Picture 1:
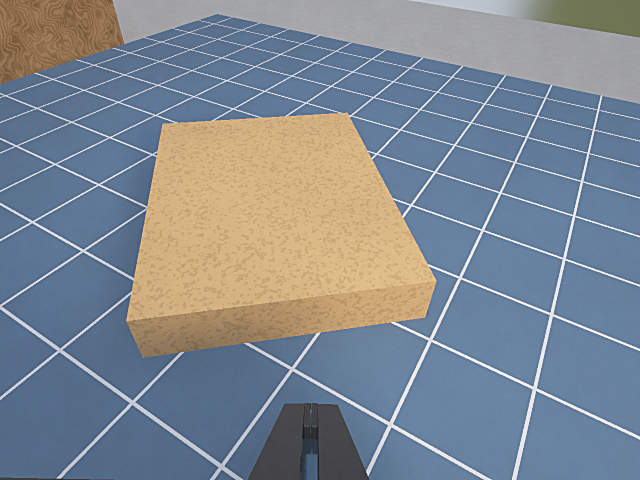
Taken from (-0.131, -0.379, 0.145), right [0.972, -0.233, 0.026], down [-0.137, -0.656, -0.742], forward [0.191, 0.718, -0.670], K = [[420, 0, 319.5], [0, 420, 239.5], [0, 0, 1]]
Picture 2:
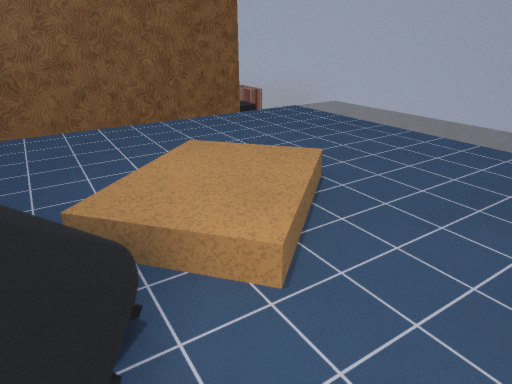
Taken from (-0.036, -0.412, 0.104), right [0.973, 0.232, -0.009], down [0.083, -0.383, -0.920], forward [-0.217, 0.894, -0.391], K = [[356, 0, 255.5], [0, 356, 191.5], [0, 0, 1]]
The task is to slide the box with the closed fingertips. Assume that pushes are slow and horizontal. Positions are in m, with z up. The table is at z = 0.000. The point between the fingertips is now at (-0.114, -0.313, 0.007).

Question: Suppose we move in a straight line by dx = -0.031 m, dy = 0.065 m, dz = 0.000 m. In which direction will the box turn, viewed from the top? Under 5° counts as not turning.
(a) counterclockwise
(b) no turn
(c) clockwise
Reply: c
